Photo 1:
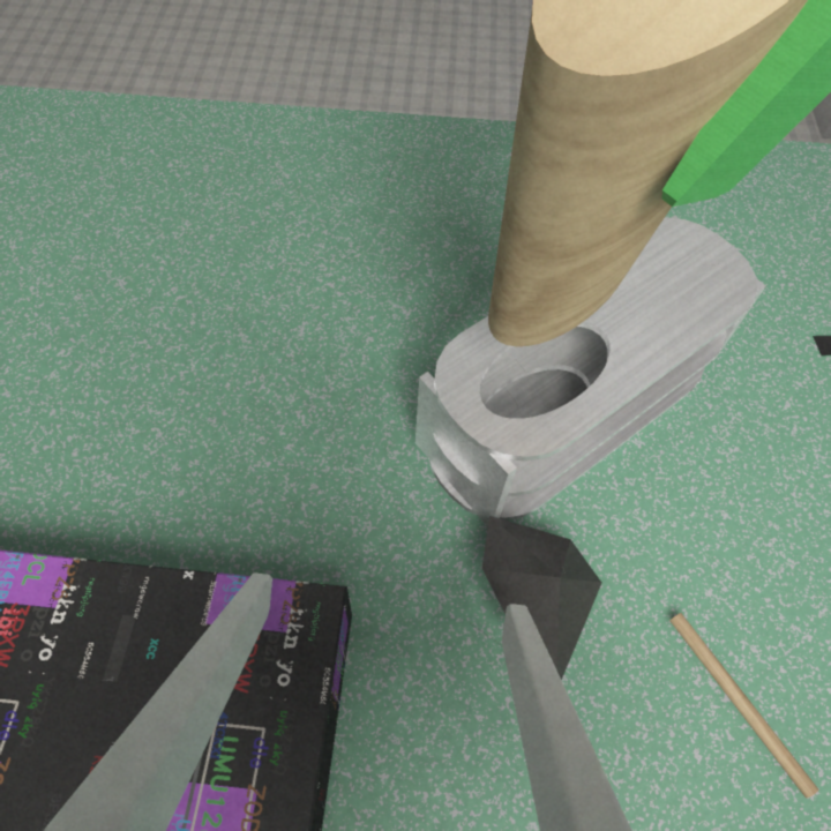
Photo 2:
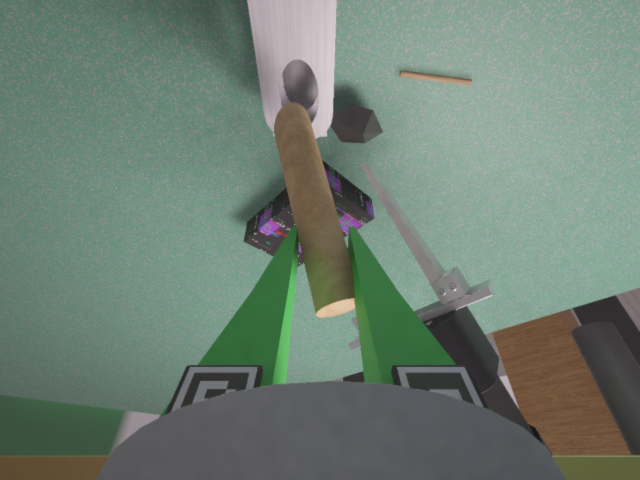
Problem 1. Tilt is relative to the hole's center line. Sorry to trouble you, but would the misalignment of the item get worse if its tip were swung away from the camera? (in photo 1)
Yes

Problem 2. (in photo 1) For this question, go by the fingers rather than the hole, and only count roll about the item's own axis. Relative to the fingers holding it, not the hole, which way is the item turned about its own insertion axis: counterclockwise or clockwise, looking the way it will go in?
Clockwise

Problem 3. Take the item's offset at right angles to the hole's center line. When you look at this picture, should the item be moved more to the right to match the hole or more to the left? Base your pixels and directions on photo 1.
right

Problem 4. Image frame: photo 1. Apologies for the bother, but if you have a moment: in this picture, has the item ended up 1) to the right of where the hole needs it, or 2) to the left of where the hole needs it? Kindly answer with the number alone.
2

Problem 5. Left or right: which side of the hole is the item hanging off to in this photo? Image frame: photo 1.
left
